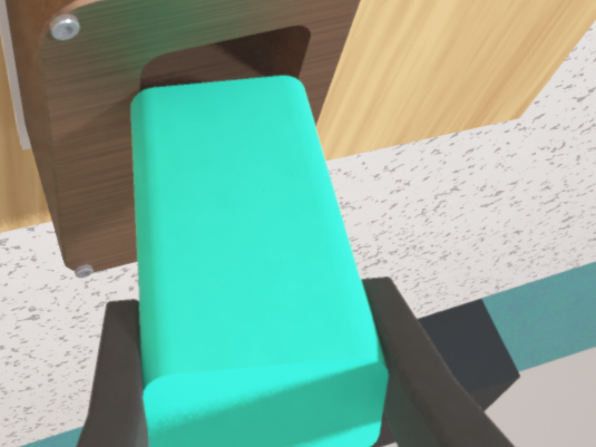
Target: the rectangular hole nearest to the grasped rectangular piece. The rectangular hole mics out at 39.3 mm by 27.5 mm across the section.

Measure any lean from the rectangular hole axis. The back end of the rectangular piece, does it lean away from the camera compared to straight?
No
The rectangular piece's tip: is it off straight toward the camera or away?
Away, by 23.3°.
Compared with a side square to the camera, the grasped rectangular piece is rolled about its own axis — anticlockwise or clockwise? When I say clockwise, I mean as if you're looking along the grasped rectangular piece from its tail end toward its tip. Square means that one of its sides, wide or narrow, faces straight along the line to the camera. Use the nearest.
Clockwise
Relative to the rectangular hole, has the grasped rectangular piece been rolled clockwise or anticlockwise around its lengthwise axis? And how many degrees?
Anticlockwise, 3.4°
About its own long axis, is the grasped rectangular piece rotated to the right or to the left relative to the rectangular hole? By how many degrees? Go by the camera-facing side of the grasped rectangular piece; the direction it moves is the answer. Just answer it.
Left, 3.4°
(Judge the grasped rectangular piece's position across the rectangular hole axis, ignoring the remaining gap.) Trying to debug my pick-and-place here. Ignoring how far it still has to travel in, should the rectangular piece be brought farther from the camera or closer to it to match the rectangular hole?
Closer
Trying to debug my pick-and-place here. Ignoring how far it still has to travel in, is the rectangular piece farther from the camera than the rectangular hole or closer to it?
Farther
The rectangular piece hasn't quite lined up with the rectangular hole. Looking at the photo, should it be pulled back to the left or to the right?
It should be pulled back to the right.
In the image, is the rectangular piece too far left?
Yes
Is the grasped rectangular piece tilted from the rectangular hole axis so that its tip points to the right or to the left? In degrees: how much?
Right, 7.2°
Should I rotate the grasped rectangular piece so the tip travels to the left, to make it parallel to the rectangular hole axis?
Yes
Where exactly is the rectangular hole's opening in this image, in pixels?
(222, 78)
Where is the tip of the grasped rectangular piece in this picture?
(218, 131)
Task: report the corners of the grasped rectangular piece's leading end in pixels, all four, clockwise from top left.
(128, 90), (305, 73), (301, 168), (139, 183)
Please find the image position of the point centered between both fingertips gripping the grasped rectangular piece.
(249, 323)
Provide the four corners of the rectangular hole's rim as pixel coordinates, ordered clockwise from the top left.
(141, 58), (315, 20), (293, 95), (138, 131)
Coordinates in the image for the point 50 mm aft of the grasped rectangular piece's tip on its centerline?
(245, 294)
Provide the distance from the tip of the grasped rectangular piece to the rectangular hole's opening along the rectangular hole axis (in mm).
9 mm
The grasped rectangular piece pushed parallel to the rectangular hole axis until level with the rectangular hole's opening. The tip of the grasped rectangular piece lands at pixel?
(205, 98)
